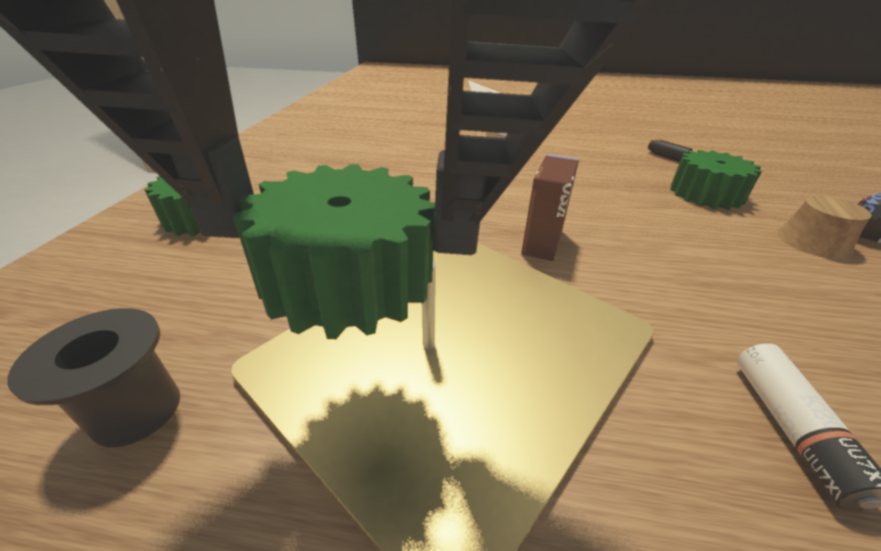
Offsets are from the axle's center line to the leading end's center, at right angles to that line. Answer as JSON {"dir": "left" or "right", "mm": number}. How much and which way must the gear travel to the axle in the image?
{"dir": "right", "mm": 23.7}
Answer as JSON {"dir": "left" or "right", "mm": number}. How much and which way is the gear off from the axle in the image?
{"dir": "left", "mm": 23.7}
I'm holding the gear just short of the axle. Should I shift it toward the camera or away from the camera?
I should shift it away from the camera.
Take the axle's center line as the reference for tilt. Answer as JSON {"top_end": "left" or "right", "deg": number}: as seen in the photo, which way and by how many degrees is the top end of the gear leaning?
{"top_end": "right", "deg": 2}
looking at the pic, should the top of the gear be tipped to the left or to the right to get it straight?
left
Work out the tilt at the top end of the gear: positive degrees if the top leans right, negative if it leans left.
+2°
